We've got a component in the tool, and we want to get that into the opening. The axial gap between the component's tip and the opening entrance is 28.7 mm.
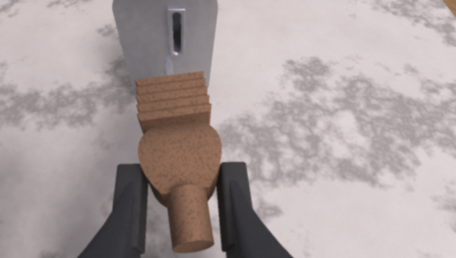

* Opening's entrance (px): (177, 35)
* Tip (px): (168, 73)
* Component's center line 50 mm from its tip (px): (181, 160)
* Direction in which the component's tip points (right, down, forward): [-0.14, -0.83, 0.53]
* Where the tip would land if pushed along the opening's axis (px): (169, 35)
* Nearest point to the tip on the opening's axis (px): (177, 72)
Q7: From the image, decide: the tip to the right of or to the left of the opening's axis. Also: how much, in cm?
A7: Left, 0.5 cm
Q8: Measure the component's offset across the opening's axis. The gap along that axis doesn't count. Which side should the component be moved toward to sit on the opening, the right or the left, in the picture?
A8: right
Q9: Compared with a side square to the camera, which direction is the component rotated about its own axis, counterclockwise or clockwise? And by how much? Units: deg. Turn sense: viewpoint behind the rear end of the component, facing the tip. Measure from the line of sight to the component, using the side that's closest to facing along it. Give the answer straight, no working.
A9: Clockwise, 1°
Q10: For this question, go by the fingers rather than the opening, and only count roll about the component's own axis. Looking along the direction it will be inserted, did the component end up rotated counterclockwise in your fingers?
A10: Yes
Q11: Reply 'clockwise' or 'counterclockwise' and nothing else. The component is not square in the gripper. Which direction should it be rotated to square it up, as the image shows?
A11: clockwise
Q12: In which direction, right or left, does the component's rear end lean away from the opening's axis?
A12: Right
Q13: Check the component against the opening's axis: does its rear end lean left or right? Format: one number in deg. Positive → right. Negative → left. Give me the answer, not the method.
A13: +7
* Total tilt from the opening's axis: 7°
